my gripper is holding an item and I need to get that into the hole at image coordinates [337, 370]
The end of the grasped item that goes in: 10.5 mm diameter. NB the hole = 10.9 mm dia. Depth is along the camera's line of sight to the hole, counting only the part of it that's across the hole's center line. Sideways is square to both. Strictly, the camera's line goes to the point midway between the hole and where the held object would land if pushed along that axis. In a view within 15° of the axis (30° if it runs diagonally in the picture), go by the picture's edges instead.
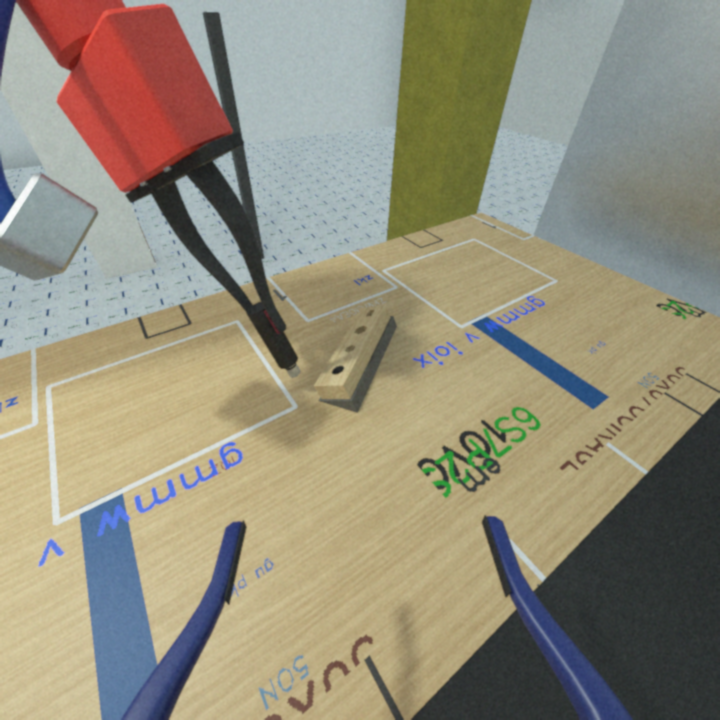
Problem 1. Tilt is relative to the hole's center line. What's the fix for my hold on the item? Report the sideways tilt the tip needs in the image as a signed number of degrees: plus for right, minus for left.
2°
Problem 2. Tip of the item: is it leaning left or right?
Left.
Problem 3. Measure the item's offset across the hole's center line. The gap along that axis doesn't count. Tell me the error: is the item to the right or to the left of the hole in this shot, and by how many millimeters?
To the left, 32.7 millimeters
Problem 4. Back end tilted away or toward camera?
toward
